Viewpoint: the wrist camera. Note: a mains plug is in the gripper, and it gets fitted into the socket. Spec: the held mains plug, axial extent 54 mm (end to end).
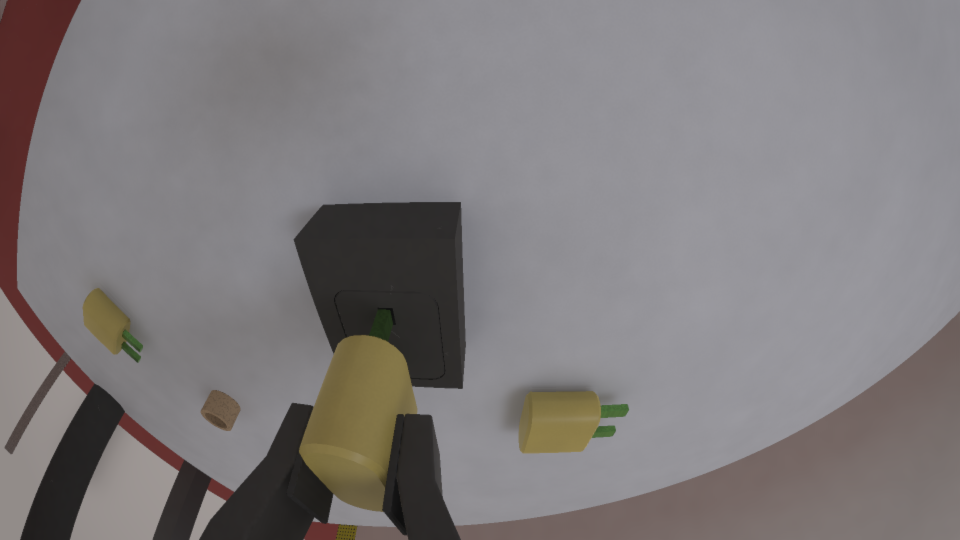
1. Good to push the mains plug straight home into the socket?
Yes. It's lined up and straight, so guide it straight in.
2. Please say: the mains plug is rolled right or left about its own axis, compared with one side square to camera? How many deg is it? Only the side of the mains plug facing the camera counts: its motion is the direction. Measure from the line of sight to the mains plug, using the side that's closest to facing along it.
Left, 20°
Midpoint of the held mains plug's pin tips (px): (391, 339)
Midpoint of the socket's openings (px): (392, 339)
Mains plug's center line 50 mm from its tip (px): (357, 475)
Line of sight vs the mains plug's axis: 49°
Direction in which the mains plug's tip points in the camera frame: [0.02, -0.58, 0.81]
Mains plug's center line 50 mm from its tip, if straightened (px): (357, 475)
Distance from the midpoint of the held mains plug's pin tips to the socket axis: 0 mm
